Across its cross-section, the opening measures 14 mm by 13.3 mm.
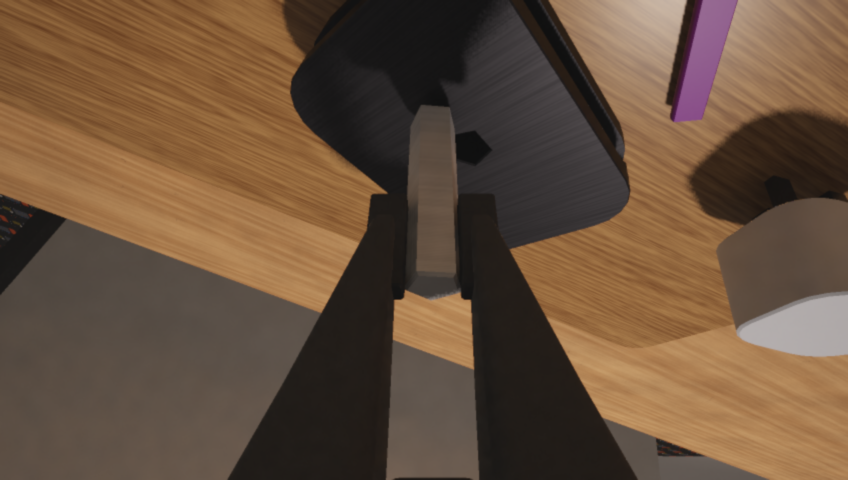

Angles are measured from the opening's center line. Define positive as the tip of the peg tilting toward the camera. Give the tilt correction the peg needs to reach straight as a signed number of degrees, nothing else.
2.8

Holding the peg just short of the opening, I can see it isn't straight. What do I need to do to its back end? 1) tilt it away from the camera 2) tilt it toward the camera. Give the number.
1

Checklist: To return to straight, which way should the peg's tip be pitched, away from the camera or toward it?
The tip should be pitched 2.8° toward the camera.

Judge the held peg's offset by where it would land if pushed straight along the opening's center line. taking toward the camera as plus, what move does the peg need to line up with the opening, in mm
-10 mm

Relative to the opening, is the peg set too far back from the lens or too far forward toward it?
Too far forward toward the lens, 10 mm.

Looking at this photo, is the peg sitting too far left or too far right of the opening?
It's sitting too far left.

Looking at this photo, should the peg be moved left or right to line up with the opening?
It should be moved right.

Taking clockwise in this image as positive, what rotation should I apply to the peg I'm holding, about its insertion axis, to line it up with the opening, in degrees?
-28.6°

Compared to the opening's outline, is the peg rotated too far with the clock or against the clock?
with

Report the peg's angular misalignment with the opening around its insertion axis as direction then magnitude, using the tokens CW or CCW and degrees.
CW 28.6

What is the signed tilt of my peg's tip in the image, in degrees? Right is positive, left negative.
-10.0°

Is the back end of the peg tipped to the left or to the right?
right
